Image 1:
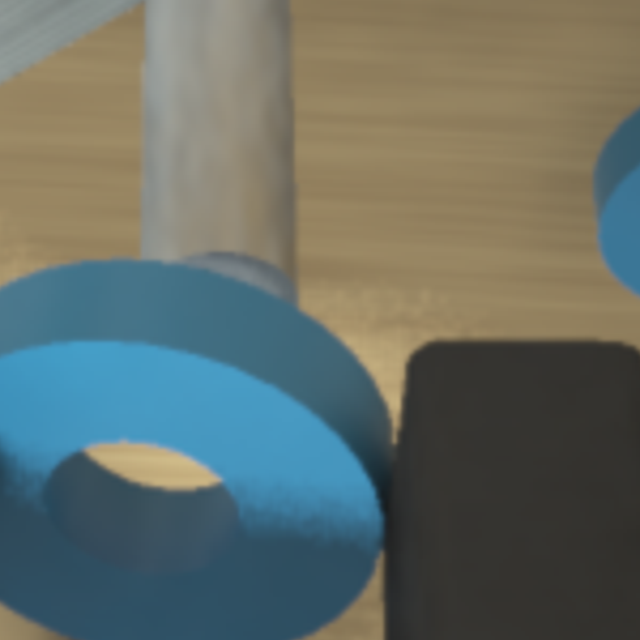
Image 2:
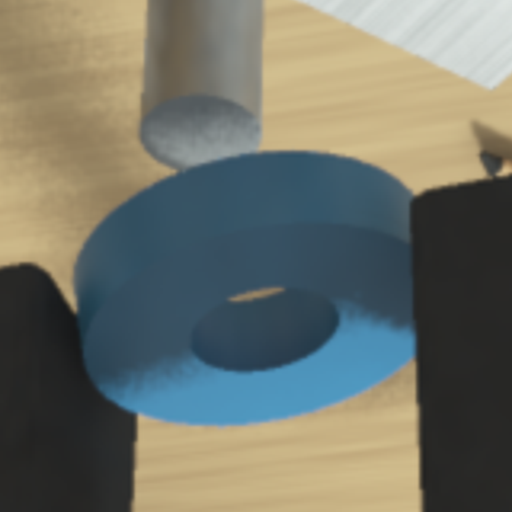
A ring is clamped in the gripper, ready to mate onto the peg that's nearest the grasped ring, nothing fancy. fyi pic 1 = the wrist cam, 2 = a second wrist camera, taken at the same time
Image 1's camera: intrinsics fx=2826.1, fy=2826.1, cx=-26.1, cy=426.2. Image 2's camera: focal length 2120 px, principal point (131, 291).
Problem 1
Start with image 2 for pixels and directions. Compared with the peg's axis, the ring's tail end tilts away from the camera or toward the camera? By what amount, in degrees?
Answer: Away, 2 degrees
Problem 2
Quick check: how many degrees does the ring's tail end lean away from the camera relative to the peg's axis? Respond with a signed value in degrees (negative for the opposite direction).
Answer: 2
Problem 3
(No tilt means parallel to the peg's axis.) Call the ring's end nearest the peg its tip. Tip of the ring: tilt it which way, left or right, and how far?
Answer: 11° to the right
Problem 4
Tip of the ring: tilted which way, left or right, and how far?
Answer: 11° to the left
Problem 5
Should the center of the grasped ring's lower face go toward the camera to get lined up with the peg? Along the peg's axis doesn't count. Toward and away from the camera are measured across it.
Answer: Yes
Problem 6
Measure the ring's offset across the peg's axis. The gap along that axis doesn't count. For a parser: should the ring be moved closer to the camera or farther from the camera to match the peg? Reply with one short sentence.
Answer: It should be moved closer to the camera.
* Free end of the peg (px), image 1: (219, 302)
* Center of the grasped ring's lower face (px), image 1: (161, 423)
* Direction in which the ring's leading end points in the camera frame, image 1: [0.22, -0.73, 0.65]
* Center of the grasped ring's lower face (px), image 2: (249, 258)
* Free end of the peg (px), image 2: (200, 135)
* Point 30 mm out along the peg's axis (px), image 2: (186, 510)
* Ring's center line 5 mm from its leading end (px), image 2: (262, 320)
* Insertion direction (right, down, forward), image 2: [0.05, -0.81, 0.59]
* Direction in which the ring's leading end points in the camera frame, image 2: [-0.14, -0.82, 0.55]
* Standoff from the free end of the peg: 10 mm
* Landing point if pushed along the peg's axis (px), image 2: (251, 146)
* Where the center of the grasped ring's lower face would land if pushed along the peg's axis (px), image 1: (163, 276)
